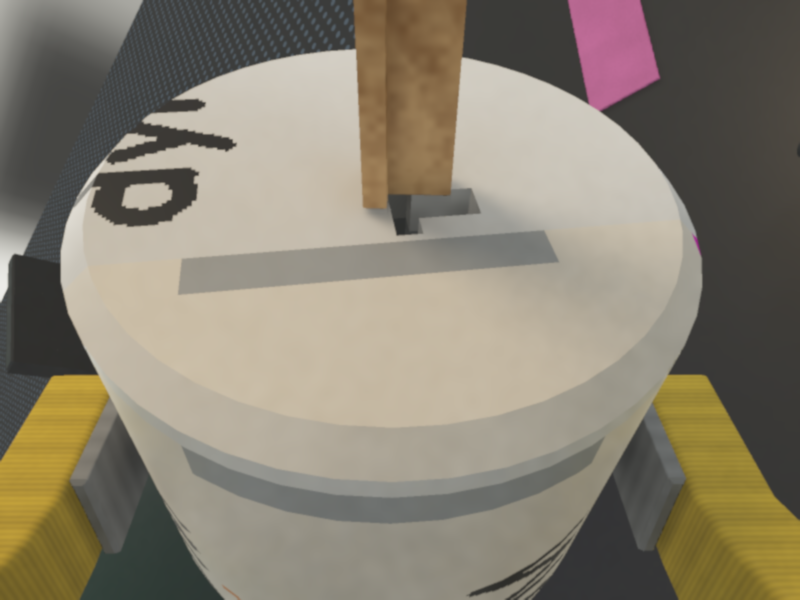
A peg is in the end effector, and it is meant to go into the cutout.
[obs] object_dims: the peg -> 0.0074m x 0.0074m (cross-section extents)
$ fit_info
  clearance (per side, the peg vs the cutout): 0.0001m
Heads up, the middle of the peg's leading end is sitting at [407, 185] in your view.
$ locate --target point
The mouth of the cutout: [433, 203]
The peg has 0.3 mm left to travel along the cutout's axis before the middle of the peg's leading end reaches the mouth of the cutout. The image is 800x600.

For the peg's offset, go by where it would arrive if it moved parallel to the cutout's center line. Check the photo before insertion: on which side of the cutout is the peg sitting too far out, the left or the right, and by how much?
The left, 2.3 mm
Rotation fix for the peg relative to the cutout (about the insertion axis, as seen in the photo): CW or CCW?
CCW
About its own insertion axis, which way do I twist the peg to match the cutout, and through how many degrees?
Counterclockwise, through 11 degrees.
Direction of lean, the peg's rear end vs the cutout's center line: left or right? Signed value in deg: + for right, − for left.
-2
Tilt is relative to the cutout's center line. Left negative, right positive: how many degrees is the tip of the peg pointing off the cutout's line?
2°
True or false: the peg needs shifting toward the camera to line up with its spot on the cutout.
True
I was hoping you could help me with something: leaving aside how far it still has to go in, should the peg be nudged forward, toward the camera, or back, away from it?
forward
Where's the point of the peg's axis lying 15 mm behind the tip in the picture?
[411, 12]
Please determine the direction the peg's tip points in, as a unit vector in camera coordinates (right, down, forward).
[-0.01, 0.68, 0.73]
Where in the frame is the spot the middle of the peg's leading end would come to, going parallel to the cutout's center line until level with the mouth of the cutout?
[407, 187]
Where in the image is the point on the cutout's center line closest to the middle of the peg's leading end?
[433, 201]
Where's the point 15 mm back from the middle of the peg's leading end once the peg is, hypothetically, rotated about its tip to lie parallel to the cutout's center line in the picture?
[417, 12]
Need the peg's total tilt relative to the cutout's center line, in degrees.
2 degrees
